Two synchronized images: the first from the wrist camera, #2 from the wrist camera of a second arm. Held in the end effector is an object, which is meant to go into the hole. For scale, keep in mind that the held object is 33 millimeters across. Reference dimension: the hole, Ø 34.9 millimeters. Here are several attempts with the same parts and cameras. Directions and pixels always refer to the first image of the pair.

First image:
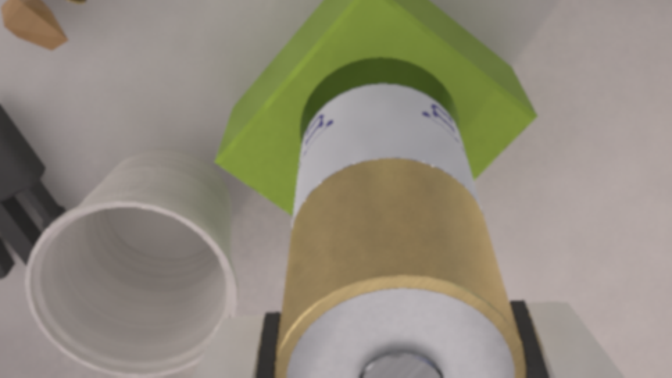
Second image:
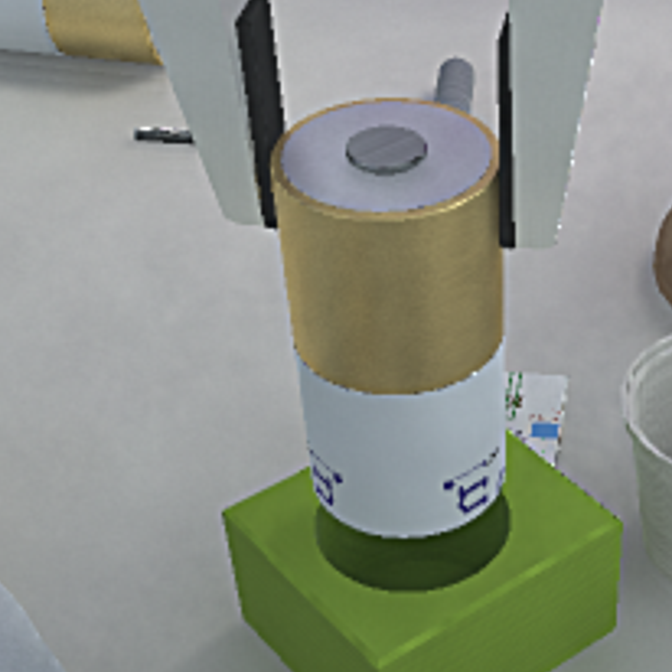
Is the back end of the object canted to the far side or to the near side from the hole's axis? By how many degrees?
0 deg

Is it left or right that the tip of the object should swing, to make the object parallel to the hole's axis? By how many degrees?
0 deg

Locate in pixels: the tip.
(381, 158)

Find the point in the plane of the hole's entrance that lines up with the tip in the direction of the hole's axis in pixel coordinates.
(379, 132)

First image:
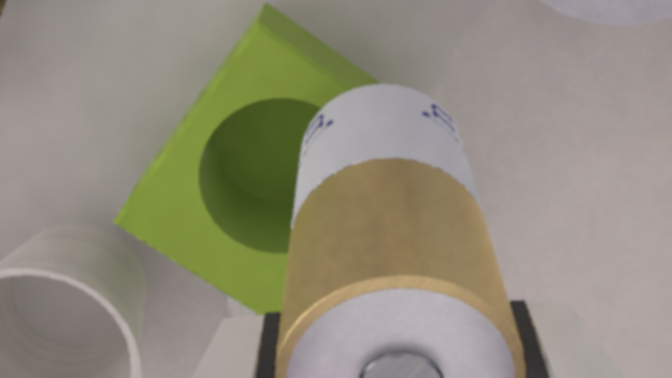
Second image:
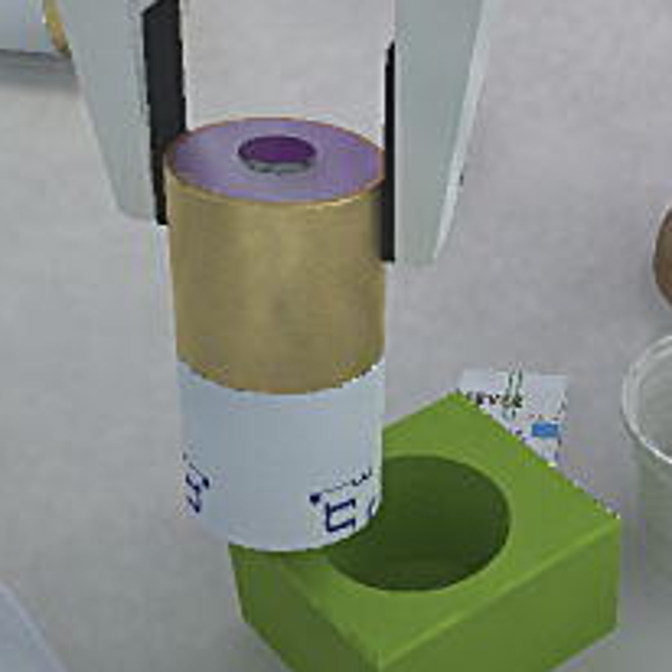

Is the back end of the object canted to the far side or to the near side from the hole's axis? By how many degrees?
9 deg to the far side

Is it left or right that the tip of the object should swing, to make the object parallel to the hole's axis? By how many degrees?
3 deg left

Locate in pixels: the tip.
(381, 158)

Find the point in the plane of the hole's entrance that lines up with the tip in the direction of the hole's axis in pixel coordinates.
(378, 146)

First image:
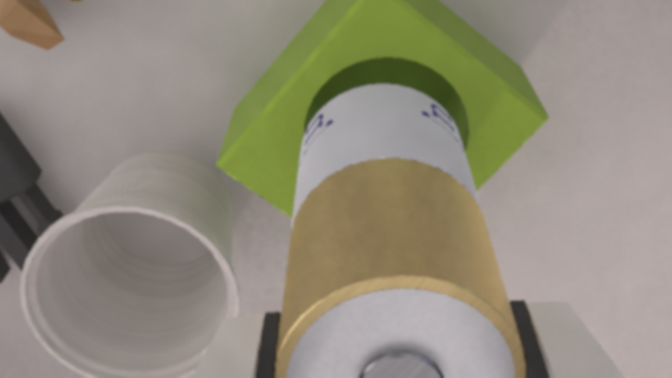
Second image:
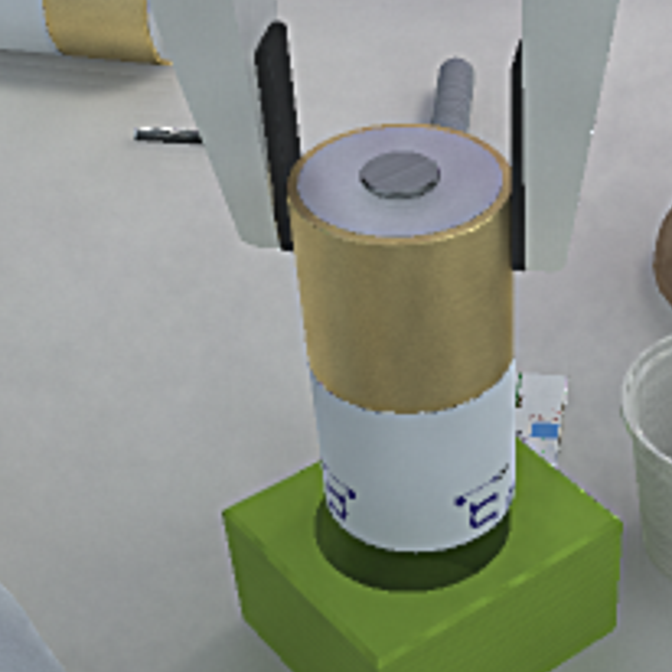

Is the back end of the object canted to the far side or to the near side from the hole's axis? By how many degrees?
0 deg

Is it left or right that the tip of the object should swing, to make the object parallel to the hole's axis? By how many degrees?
0 deg

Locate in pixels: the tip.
(381, 158)

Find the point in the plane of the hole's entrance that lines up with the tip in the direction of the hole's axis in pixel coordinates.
(380, 142)

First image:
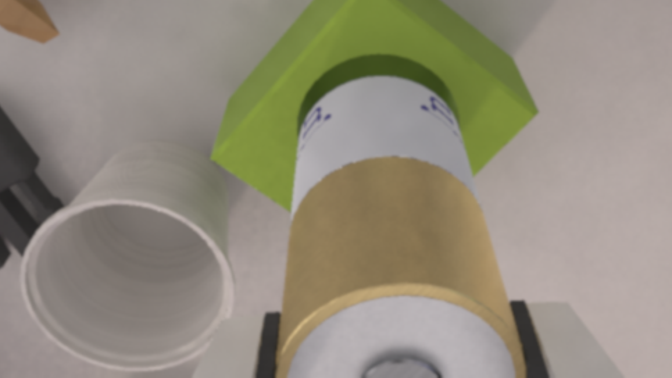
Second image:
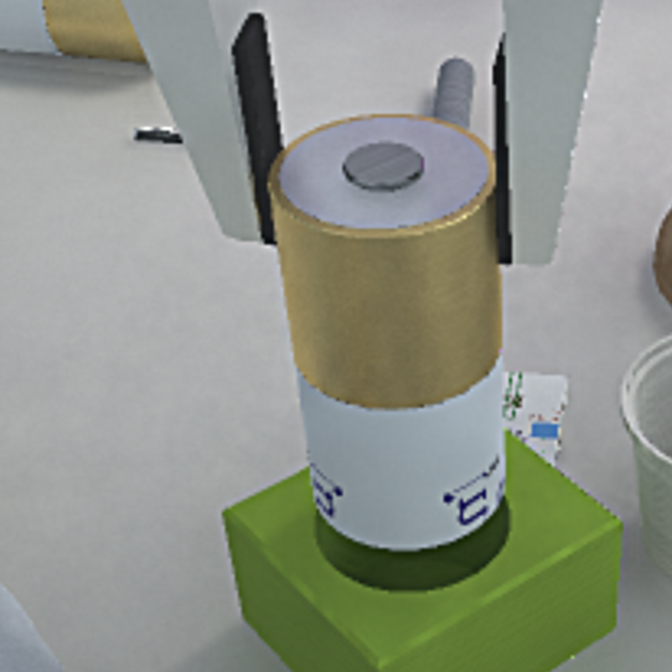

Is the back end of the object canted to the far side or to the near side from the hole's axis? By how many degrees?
0 deg

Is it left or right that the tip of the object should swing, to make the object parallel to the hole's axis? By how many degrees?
0 deg

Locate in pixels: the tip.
(379, 149)

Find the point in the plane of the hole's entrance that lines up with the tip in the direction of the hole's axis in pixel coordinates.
(378, 126)
